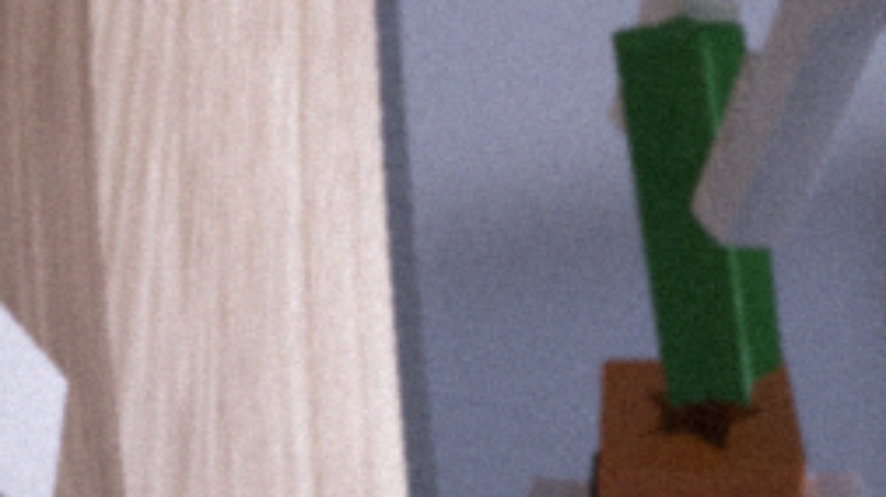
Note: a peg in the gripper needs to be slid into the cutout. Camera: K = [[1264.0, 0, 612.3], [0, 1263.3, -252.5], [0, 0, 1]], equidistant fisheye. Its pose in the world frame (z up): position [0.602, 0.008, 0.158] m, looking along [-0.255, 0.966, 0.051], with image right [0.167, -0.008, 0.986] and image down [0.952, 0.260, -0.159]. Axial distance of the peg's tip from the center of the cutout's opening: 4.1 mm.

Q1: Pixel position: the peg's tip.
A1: [718, 381]
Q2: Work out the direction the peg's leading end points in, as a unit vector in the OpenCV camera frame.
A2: [0.14, 0.99, 0.07]
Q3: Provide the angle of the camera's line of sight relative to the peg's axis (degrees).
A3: 57
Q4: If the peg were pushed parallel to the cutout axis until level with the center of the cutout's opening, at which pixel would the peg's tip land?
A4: [717, 403]
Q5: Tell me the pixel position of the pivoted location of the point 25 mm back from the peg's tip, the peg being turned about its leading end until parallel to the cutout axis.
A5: [725, 232]
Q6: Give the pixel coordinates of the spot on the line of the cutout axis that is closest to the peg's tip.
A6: [699, 389]
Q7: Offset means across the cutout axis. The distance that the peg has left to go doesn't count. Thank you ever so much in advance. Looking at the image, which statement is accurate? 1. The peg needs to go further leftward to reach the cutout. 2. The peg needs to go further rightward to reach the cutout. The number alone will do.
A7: 1
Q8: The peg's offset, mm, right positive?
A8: 2.6 mm
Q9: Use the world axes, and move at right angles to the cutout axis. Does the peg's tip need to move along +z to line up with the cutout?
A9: No
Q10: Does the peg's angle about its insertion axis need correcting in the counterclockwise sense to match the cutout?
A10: No.
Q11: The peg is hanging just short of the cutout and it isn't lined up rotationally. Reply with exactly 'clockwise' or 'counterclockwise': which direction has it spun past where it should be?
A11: counterclockwise
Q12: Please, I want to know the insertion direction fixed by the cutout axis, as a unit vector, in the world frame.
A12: [0.90, 0.40, -0.15]
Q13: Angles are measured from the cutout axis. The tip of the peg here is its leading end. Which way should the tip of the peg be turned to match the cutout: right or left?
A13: Left
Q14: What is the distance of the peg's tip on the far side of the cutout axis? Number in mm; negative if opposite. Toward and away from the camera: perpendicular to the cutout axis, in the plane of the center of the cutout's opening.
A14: 2.0
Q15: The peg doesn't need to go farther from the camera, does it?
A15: No, it doesn't.
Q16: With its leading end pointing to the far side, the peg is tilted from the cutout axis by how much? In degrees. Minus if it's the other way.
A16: -4
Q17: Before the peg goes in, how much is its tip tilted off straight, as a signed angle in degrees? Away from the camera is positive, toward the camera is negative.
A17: -4°
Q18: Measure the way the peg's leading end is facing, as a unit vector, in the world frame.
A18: [0.95, 0.32, -0.02]
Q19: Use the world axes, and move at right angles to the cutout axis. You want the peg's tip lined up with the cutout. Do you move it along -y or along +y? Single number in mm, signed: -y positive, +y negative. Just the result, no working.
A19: 1.6
